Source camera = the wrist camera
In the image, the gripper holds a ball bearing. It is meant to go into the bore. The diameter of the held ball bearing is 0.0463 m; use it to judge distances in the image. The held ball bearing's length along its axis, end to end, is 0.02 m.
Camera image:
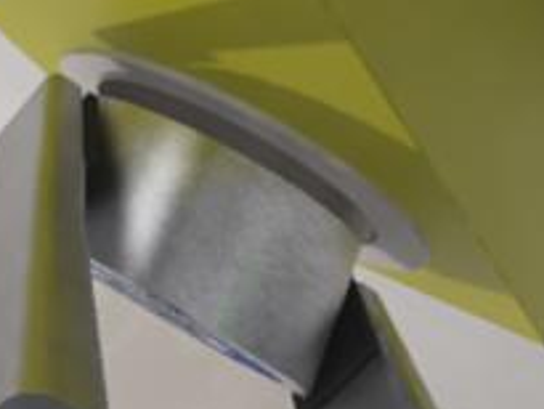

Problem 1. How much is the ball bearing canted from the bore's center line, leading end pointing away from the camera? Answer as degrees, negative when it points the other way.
-1
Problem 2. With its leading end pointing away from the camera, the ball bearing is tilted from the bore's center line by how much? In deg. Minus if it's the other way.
-1
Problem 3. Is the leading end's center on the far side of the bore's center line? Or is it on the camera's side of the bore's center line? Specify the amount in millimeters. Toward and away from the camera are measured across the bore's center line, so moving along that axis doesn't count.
camera's side, 2.5 mm
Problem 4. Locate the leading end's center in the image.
(210, 175)
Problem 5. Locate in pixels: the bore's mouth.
(228, 163)
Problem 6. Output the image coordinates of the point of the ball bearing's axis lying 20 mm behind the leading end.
(152, 305)
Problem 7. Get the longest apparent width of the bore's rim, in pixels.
319 px
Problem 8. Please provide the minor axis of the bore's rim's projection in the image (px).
66 px
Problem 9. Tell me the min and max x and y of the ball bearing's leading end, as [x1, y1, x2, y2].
[76, 95, 360, 255]
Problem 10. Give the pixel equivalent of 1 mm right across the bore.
6.7
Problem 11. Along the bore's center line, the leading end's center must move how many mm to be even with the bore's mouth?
3.5 mm
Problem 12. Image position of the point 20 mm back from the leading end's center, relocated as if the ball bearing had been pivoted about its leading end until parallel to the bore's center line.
(149, 303)
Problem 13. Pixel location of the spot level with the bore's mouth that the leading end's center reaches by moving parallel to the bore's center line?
(220, 154)
